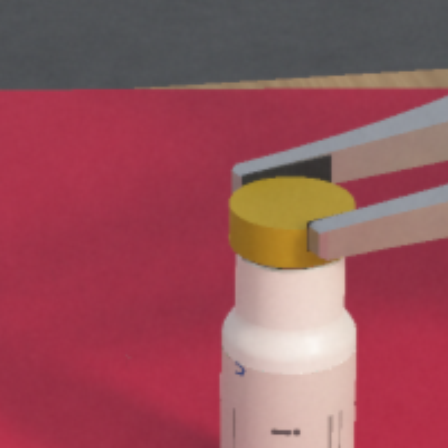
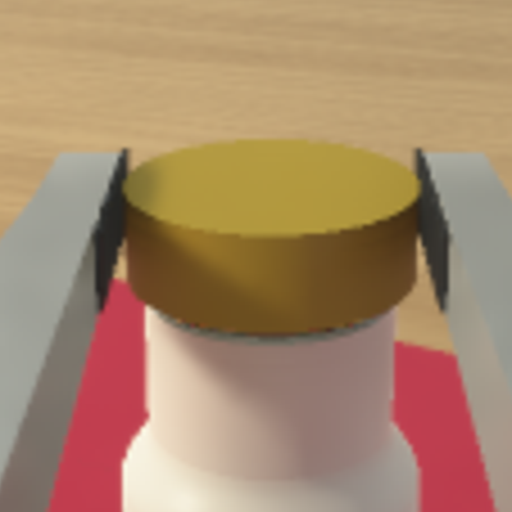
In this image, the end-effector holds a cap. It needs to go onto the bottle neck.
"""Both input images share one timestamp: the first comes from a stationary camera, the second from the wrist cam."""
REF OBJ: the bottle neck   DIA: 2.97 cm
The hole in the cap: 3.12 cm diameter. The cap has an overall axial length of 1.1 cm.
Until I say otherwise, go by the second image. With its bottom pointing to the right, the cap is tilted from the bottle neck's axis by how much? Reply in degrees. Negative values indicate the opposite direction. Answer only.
0.1
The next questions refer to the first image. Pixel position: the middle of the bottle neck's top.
(290,247)
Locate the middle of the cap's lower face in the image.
(291,241)
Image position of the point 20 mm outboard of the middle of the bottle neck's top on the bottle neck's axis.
(292,179)
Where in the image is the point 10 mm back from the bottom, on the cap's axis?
(292,207)
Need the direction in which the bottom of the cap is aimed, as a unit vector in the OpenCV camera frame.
[-0.01, 0.96, 0.28]
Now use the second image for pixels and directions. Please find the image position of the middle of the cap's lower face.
(271,274)
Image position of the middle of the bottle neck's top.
(270,285)
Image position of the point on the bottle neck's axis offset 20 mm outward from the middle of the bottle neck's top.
(271,125)
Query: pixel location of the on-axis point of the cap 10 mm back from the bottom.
(271,194)
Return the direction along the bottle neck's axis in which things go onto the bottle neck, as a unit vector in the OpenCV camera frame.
[0.00, 0.94, 0.35]
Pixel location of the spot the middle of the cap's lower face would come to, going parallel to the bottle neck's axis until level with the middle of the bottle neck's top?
(271,286)
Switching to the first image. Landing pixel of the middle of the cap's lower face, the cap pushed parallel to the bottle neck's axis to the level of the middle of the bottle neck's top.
(291,246)
